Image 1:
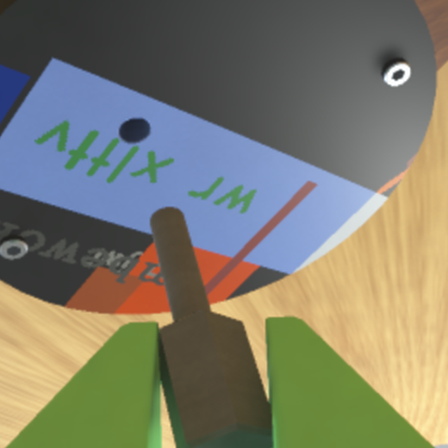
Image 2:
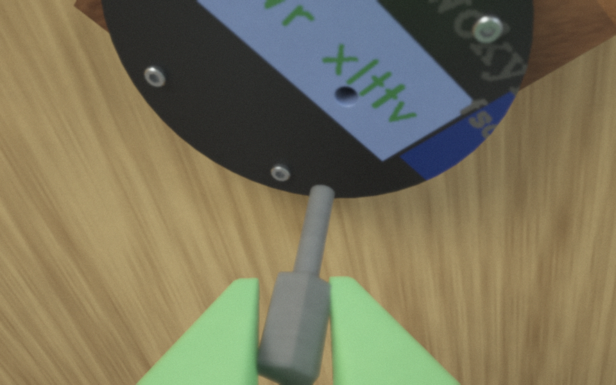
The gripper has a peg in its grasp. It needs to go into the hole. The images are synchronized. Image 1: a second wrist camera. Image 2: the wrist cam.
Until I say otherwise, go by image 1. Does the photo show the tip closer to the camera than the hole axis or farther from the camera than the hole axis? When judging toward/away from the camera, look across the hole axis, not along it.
Closer
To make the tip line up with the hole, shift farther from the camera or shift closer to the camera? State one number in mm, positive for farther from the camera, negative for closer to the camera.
5
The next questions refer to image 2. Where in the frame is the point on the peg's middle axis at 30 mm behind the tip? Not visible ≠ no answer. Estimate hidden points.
(291, 344)
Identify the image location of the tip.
(322, 192)
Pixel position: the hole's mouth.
(346, 96)
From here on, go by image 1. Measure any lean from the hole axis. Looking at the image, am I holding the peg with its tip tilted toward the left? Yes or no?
No
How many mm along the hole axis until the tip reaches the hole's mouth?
24 mm
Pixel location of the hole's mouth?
(134, 130)
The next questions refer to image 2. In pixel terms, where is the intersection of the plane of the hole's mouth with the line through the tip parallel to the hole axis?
(343, 115)
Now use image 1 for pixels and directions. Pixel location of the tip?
(166, 219)
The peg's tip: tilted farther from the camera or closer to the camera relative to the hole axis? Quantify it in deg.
Farther, 6°
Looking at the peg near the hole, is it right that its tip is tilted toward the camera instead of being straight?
No
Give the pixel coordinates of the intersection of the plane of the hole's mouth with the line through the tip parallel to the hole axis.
(132, 105)
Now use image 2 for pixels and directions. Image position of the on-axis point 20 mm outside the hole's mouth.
(328, 160)
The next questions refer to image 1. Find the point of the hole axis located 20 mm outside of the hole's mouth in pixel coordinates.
(163, 226)
